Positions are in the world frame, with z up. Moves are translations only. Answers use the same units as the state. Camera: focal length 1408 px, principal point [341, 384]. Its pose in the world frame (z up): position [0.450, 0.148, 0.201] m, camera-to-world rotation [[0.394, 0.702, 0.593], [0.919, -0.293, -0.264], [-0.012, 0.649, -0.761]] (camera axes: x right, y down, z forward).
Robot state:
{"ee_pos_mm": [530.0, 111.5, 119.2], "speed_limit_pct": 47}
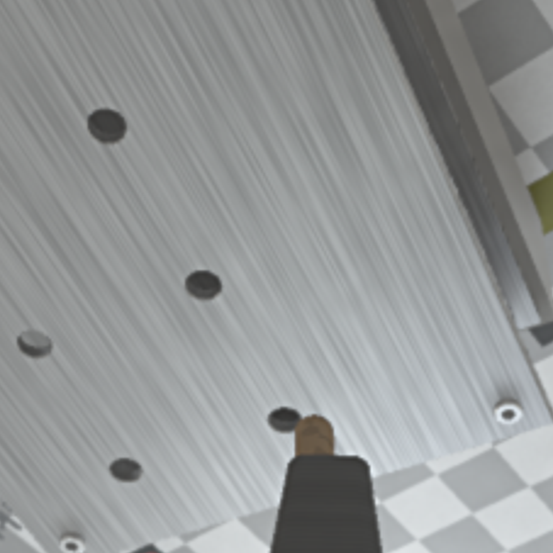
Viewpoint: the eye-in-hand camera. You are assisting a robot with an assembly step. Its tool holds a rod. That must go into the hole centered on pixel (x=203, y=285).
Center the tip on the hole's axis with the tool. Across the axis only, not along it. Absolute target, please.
[527.3, 95.9, 119.2]
